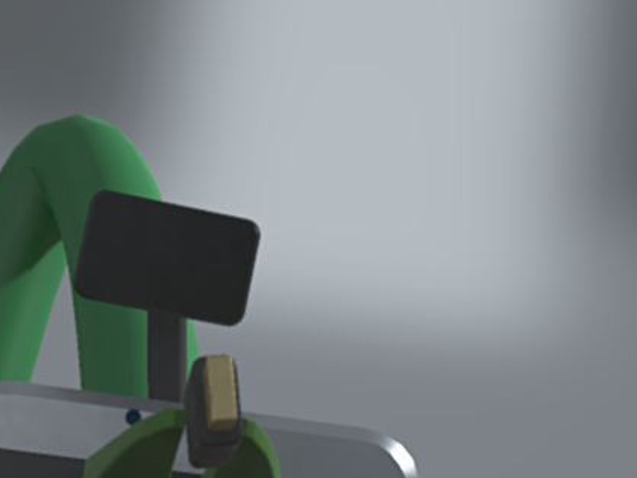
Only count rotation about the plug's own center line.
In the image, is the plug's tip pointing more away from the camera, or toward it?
toward

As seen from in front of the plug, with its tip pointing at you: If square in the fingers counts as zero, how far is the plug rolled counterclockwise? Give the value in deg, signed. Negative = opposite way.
12

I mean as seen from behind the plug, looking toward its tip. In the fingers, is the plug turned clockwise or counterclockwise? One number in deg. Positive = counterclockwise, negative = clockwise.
-12
